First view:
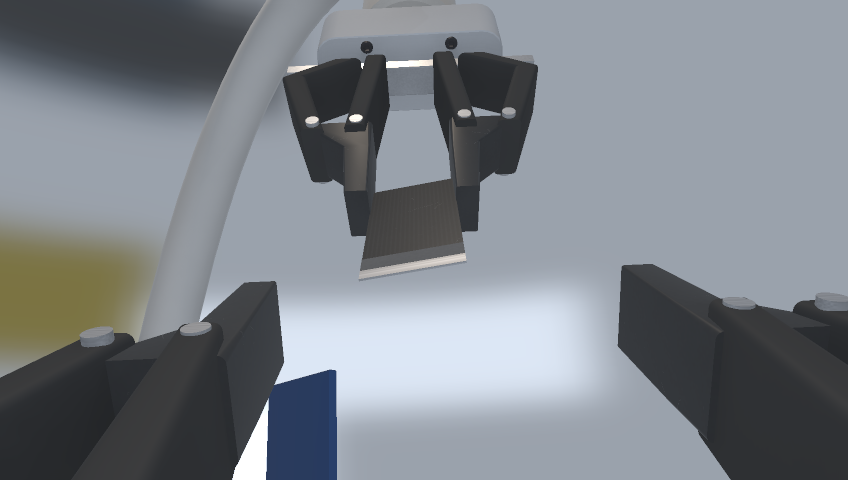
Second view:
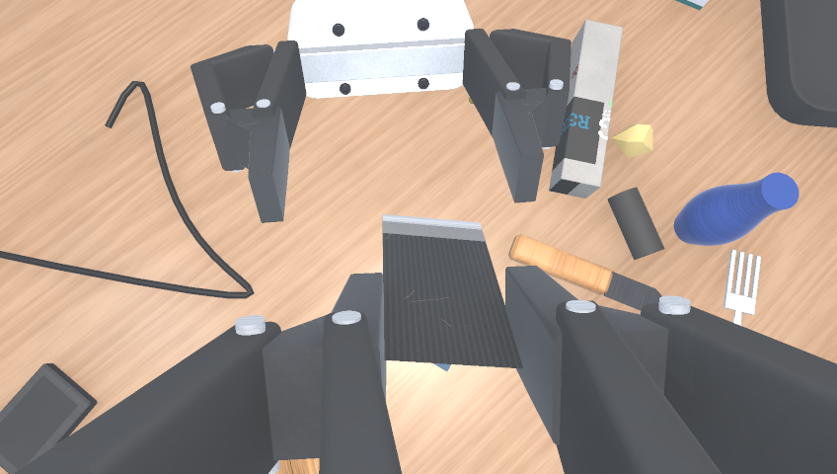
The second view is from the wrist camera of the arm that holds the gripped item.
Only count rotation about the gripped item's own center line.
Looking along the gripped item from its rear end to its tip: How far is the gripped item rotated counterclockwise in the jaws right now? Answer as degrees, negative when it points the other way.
-8.6
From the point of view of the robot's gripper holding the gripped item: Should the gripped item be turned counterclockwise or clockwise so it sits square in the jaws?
Counterclockwise
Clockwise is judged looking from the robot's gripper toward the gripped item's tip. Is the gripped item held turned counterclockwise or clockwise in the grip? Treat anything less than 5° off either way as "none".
Clockwise
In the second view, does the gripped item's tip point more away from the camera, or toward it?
Away
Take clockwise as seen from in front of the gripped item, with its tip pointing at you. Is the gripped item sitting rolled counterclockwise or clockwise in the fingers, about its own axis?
Counterclockwise
